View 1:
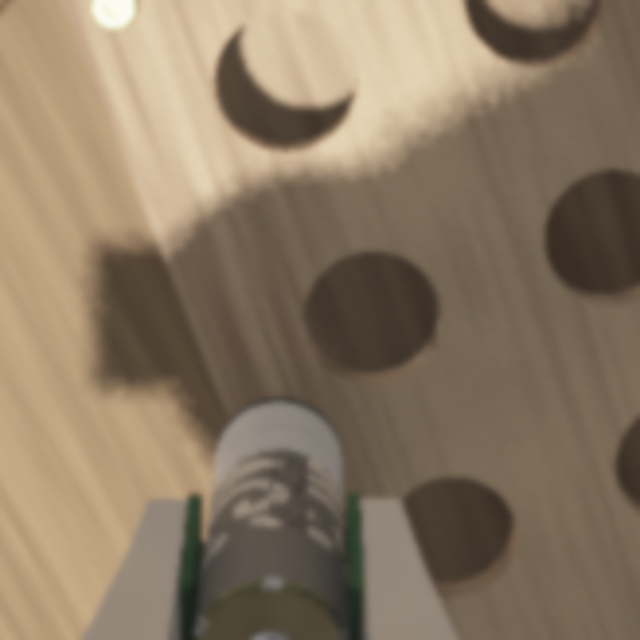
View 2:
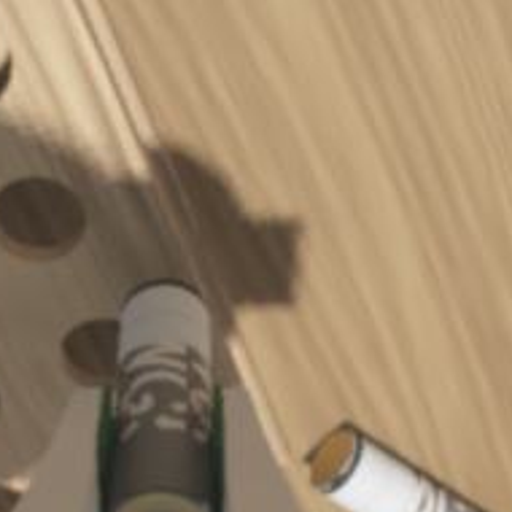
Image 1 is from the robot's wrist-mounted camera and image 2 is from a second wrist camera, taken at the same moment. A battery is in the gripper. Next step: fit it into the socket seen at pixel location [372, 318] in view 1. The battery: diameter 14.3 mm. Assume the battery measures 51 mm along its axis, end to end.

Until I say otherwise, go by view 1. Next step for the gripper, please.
Shift the battery 11.5 mm to the right and 13.8 mm toward the viewer. Then guide it straight in.
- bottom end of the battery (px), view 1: [279, 454]
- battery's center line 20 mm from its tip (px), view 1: [276, 522]
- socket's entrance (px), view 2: [104, 356]
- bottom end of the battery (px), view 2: [165, 313]
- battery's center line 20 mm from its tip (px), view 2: [163, 388]
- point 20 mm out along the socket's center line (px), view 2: [98, 429]
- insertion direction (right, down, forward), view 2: [0.00, -0.65, 0.76]
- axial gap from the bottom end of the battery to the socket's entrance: 7.3 mm
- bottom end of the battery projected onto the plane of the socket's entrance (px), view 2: [166, 289]
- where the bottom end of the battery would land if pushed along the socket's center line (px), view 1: [280, 432]
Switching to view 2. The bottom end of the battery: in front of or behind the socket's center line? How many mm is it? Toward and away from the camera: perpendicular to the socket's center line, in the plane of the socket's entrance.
14.9 mm in front
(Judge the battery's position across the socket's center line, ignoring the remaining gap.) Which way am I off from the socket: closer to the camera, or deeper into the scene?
Closer to the camera.
